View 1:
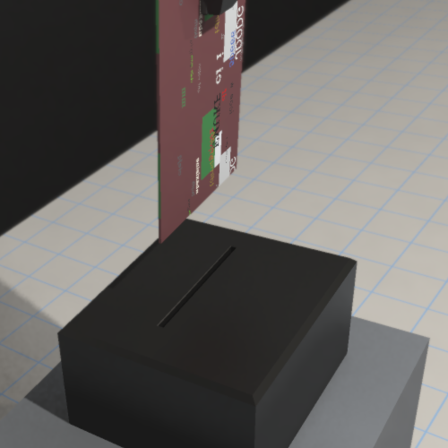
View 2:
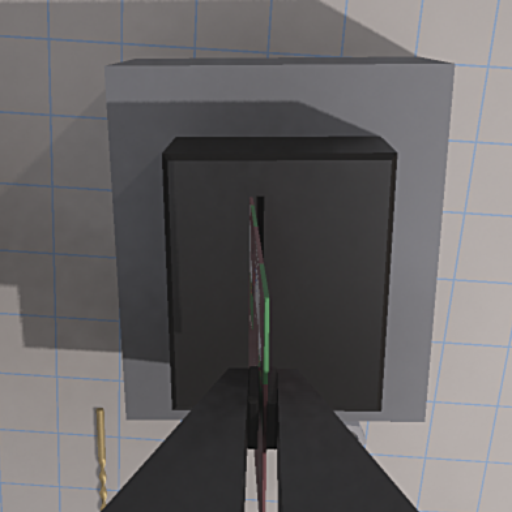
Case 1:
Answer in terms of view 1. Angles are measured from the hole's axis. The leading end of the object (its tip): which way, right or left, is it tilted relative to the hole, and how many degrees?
Left, 1.7°
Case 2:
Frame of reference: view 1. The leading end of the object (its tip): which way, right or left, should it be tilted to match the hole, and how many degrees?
Right, 1.7°
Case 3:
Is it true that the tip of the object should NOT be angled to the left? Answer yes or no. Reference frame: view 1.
yes
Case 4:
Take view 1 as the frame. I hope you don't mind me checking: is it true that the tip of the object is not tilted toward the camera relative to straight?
Yes
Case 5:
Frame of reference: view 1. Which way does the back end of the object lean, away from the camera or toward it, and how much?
Toward the camera, 2.9 degrees.
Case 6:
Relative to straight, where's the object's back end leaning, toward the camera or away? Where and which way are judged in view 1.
It's leaning toward the camera.
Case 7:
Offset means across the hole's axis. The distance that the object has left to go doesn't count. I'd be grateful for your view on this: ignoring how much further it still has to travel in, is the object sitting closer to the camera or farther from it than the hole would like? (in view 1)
farther
